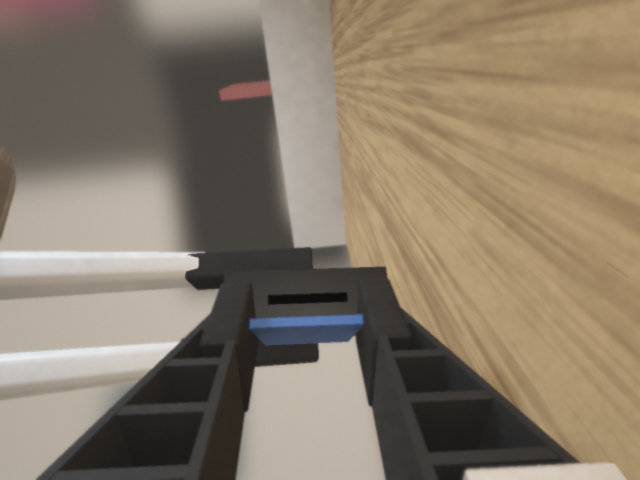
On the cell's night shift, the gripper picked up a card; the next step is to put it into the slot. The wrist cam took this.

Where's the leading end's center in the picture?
(307, 340)
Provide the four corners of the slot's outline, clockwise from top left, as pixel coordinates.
(268, 295), (347, 292), (347, 301), (268, 304)
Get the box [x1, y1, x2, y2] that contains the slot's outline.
[268, 292, 347, 304]
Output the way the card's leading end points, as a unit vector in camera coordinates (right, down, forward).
[-0.03, 0.38, 0.92]
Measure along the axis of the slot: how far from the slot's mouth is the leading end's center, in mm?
Hard to tell from nearly end-on: probably 0 to 9 mm. A side view would settle it.
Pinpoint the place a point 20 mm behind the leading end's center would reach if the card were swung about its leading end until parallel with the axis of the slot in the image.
(306, 329)
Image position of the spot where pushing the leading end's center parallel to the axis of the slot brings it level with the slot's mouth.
(307, 340)
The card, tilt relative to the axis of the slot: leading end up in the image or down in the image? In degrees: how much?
0°
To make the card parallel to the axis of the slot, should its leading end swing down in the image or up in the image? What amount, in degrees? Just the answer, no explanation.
0°
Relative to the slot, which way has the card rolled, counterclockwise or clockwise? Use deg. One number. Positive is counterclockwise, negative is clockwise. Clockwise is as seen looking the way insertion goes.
0
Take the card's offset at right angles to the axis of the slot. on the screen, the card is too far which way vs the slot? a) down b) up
a
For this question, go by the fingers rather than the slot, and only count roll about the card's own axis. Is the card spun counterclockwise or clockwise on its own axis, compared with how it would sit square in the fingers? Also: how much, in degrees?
0°
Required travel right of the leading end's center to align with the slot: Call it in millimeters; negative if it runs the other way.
0
